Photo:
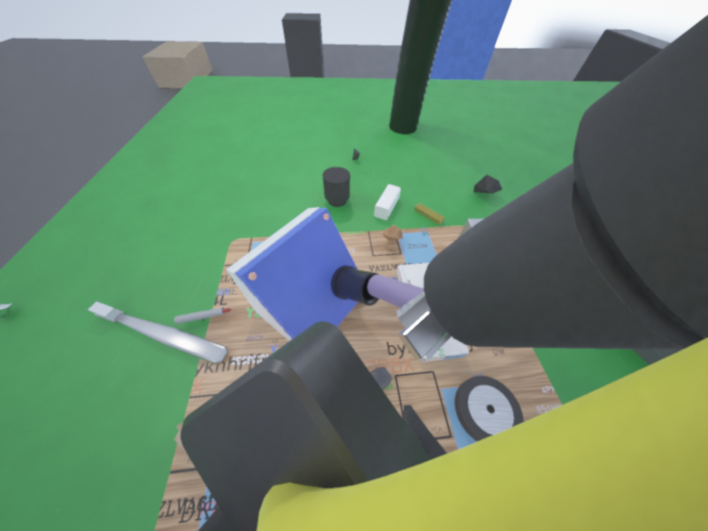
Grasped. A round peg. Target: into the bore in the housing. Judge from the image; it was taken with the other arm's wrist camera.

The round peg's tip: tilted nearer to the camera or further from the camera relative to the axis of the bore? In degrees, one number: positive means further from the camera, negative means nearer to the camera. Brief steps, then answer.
If it were straight, the round peg would be seen about 50° from end-on
It's seen about 40° from end-on
Its back end leans 50 - 40 = 10° nearer to the camera, so its tip points further from the camera
Final answer: 10
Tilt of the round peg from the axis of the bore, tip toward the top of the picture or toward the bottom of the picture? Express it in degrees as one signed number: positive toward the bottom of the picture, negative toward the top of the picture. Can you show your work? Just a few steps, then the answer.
Tip at (375, 285)
30 mm back along its center line: (400, 294)
If it were straight, that would be at (405, 292)
The difference has a component of 3.3 px toward the bottom of the picture
At about 1.35 px/mm, that's 3.3 / 1.35 = 2.4 mm
Its back end leans asin(2.4 / 30) = 5° that way, so its tip points toward the top of the picture
Final answer: -5
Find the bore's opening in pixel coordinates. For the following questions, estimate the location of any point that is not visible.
(372, 289)
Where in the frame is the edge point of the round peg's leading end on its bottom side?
(373, 293)
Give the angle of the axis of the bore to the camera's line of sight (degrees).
49
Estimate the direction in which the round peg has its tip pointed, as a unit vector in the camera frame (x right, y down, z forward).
[-0.53, -0.16, 0.83]
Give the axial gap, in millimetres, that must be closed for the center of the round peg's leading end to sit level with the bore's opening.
3.5 mm
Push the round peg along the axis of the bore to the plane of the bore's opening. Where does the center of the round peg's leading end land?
(372, 284)
